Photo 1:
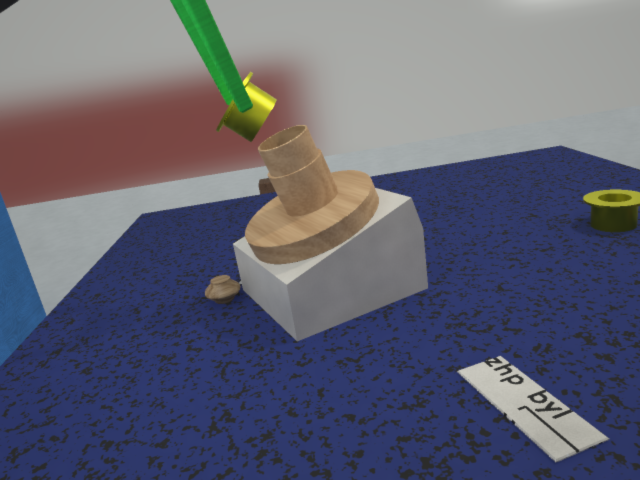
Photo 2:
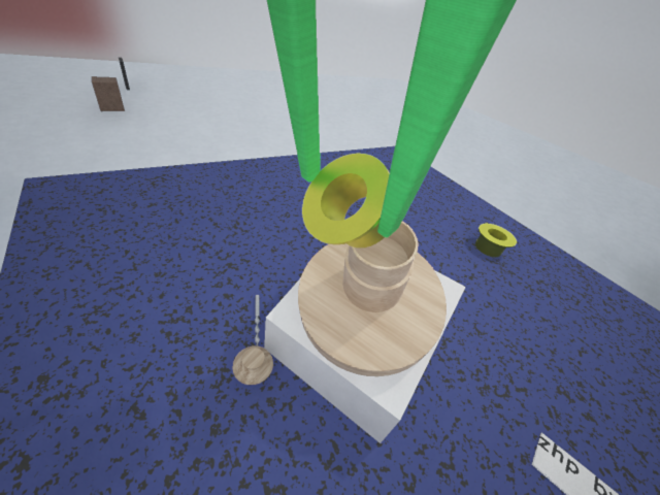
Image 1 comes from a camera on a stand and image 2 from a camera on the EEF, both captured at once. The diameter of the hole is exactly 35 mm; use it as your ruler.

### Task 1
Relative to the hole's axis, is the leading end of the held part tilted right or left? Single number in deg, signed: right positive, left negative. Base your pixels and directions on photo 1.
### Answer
32
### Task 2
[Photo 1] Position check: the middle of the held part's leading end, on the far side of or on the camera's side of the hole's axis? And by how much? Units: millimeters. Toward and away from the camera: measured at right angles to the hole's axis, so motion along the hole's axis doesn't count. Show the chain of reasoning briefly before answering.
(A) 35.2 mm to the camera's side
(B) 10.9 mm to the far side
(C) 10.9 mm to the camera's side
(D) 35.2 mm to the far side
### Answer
Photo 1: leading end at [263, 121], hole at [282, 137]
Photo 2: leading end at [364, 217], hole at [383, 240]
Let g be the gap along the axis, d the offset away from photo 1's camera, and s the offset to the right in photo 1
s ≈ -6.4 mm
In photo 1 it looks 15.5 mm out along the axis: 0.97 g + 0.24 d = 15.5
In photo 2 it looks -12.5 mm across the axis (right is positive): -0.79 d + 0.61 s = -12.5
Solving: g = 13.3 mm, d = 10.9 mm
Final answer: B
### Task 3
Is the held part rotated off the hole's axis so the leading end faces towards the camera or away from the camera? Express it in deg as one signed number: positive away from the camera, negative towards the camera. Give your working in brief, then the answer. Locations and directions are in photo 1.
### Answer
If it were straight, the held part would be seen about 78° from end-on
It's seen about 88° from end-on
Its tail end leans 88 - 78 = 10° away from the camera, so its leading end points towards the camera
Final answer: -10
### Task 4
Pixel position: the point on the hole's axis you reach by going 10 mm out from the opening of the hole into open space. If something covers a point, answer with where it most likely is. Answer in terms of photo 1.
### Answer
[275, 124]
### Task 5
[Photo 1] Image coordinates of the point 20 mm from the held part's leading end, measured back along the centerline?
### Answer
[238, 105]
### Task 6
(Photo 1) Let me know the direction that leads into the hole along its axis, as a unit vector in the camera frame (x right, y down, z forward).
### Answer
[0.40, 0.81, 0.44]
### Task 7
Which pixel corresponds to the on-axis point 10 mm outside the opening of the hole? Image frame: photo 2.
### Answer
[386, 228]
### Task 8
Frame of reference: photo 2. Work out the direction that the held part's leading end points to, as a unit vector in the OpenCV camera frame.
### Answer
[0.52, 0.35, 0.78]
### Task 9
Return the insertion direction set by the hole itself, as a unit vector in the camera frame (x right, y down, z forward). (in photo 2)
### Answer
[0.01, 0.60, 0.80]
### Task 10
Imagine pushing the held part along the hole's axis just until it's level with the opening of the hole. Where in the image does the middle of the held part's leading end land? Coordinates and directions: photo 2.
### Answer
[362, 232]
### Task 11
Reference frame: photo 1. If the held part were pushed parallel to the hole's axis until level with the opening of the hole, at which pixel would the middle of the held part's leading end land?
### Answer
[272, 138]
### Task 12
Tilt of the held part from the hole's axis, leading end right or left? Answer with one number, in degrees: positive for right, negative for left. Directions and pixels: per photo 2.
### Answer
27
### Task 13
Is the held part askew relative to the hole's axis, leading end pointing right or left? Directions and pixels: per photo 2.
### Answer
right
